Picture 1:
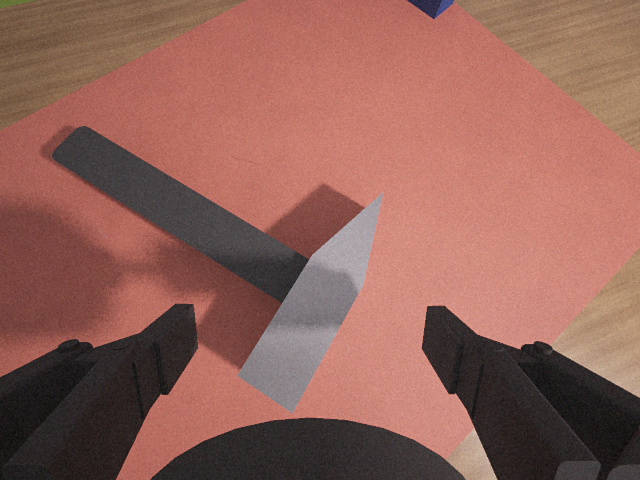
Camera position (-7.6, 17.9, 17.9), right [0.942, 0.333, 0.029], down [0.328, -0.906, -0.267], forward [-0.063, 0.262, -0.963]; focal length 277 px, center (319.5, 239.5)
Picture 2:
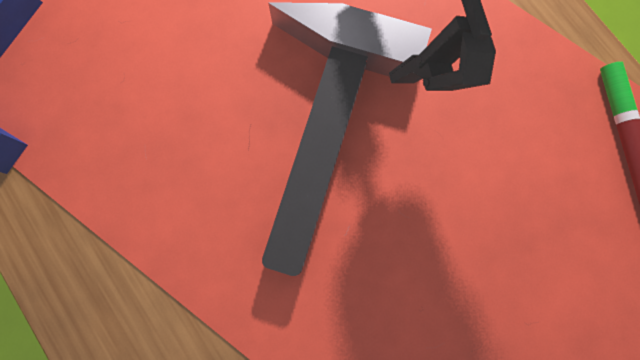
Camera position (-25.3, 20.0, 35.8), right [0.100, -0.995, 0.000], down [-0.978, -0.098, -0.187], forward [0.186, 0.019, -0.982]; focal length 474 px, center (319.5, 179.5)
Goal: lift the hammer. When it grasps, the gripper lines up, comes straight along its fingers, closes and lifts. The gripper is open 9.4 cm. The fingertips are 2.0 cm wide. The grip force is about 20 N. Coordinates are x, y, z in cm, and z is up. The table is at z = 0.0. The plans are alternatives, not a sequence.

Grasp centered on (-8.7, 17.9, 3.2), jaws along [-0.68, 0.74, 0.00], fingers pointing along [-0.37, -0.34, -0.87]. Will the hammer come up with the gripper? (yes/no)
no

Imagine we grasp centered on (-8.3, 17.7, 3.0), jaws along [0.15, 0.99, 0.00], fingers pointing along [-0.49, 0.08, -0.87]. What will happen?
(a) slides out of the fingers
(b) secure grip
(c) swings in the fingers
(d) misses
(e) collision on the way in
e
